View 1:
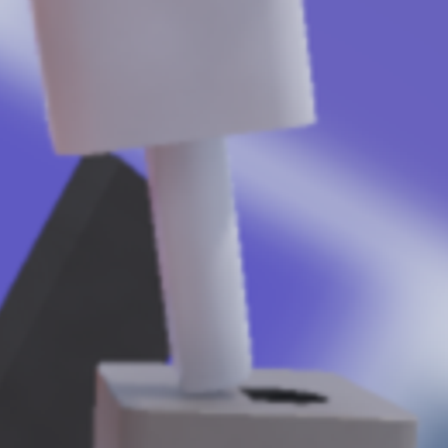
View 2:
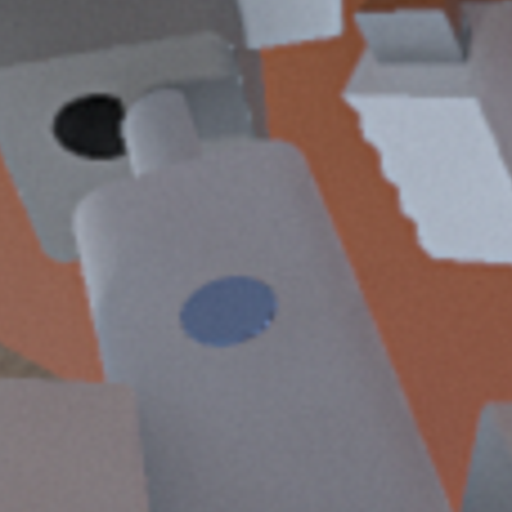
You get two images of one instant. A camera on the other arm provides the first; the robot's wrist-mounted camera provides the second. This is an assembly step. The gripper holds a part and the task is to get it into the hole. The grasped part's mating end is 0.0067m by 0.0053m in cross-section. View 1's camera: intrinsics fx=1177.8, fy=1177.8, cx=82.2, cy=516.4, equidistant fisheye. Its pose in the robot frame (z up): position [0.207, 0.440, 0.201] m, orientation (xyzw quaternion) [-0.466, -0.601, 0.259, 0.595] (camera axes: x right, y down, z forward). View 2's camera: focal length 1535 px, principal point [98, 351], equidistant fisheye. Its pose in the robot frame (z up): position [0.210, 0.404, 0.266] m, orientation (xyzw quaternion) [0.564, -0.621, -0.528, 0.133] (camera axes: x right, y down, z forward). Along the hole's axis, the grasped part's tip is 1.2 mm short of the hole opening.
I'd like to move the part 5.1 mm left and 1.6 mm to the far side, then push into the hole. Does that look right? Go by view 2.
No. Tilt the part's tail end 8.6° left and 12.0° to the far side, pivoting on its tip. Then make that move, and guide it straight in.
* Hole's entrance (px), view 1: [276, 395]
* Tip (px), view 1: [205, 376]
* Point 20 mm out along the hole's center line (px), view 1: [291, 115]
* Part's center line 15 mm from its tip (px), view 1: [179, 166]
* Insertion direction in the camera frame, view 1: [-0.04, 0.97, 0.25]
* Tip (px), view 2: [165, 123]
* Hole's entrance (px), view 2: [100, 127]
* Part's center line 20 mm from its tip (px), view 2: [215, 281]
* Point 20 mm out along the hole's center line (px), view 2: [97, 326]
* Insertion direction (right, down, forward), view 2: [0.01, -0.81, 0.59]
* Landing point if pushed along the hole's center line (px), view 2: [164, 113]
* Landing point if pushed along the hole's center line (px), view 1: [204, 393]
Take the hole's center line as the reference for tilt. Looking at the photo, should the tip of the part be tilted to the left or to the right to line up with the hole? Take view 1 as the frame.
To the left.
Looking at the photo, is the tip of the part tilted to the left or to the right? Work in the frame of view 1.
To the right.
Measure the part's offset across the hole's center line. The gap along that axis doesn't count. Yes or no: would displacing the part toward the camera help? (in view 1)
No
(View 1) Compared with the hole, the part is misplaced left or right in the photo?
Left
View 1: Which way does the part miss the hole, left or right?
left
